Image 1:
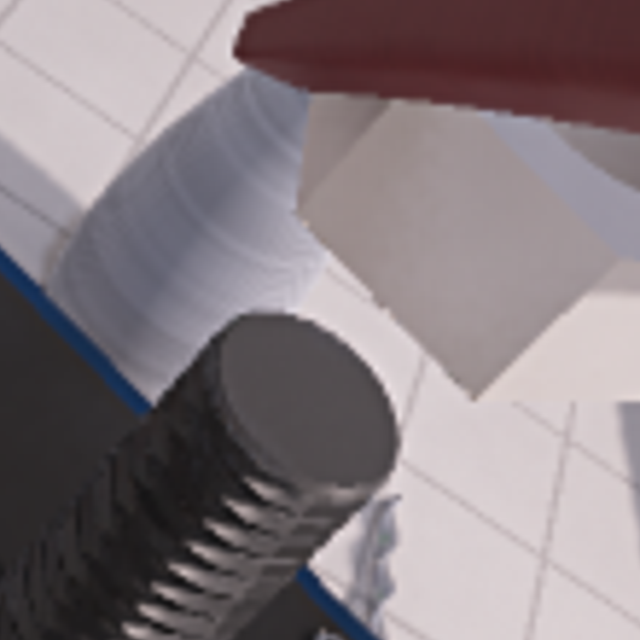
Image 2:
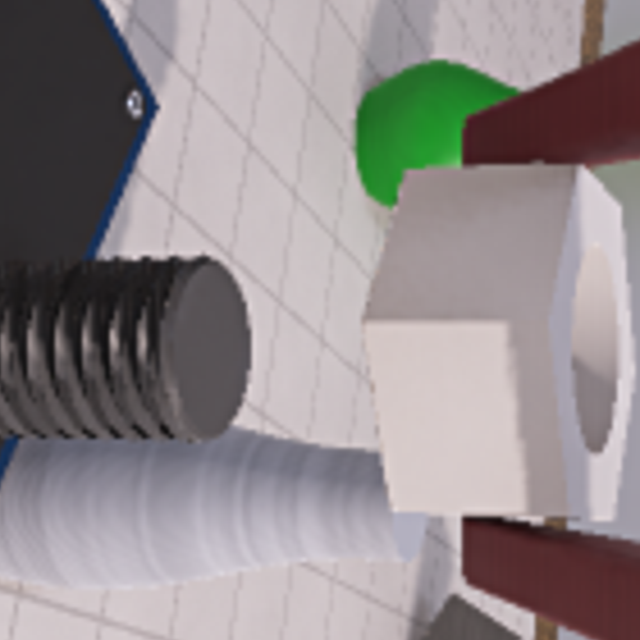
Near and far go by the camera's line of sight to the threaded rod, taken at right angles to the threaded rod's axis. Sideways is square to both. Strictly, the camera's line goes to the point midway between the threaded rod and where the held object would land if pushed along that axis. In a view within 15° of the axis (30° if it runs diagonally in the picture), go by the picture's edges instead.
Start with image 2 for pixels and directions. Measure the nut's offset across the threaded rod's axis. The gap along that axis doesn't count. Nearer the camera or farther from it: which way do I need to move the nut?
Farther from it.
